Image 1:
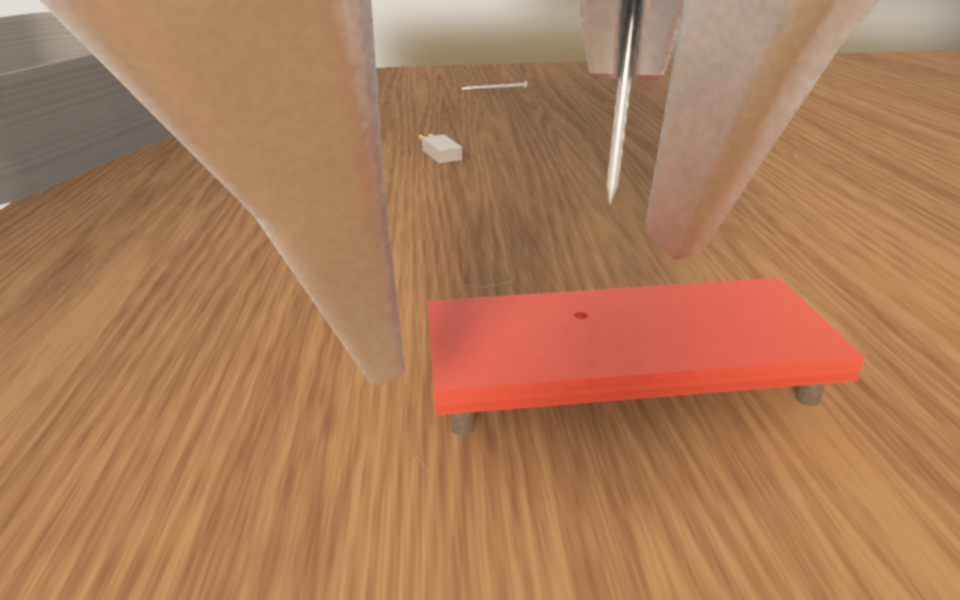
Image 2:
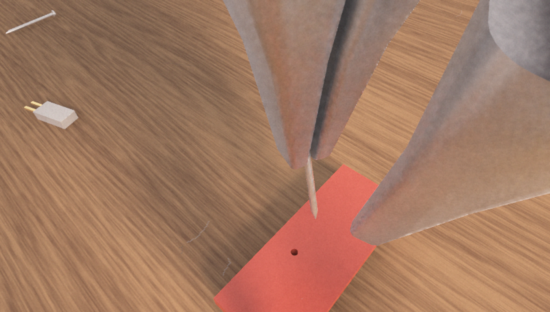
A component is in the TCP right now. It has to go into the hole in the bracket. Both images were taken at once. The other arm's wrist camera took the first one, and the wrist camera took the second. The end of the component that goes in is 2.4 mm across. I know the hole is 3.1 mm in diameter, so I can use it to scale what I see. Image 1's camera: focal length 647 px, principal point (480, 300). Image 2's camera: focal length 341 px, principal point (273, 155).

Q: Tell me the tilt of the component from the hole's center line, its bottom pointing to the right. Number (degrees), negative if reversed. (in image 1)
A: -2
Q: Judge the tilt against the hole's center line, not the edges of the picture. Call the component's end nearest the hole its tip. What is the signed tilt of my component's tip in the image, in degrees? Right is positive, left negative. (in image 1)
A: -2°
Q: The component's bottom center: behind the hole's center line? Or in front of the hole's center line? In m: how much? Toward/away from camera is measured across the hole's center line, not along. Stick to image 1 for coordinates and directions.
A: 0.004 m in front
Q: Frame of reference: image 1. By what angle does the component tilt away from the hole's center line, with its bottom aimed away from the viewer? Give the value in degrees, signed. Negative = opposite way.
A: -22
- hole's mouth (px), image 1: (581, 315)
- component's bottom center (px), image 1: (610, 203)
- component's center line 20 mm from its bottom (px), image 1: (622, 98)
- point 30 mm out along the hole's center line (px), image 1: (590, 189)
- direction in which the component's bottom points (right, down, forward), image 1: [-0.09, 0.98, 0.15]
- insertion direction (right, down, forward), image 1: [0.02, 0.87, 0.50]
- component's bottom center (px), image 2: (315, 218)
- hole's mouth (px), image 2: (294, 252)
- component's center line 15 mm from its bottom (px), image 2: (310, 182)
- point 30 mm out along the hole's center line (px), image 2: (298, 212)
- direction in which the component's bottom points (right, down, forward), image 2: [0.17, 0.86, 0.48]
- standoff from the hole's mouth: 0.029 m
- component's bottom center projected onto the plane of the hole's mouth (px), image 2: (309, 255)
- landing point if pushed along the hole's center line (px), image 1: (598, 327)
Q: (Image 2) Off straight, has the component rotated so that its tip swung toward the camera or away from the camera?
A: Toward the camera
